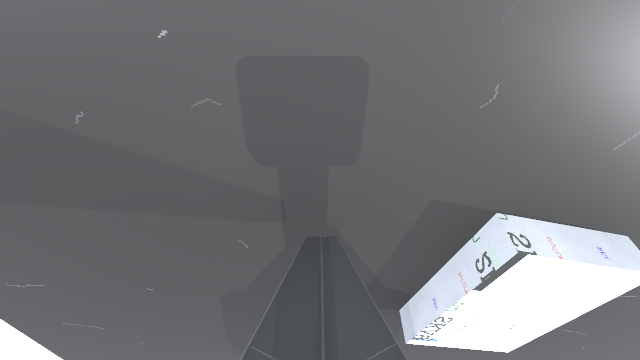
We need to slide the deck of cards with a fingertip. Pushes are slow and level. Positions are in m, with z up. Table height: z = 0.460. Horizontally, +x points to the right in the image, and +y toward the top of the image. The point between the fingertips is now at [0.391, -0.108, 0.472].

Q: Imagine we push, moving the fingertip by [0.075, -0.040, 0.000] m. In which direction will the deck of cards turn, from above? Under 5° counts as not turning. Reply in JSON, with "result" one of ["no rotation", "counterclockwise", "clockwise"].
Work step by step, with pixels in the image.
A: The push goes from [321, 244] to [479, 292].
In the image, it goes mostly right.
The center of mass is at [503, 296]. Projected to the push's height, it's at [505, 301].
The push's line passes through the center of mass.
Pushing right, through the center of mass, slides it with almost no turn.
Answer: {"result": "no rotation"}
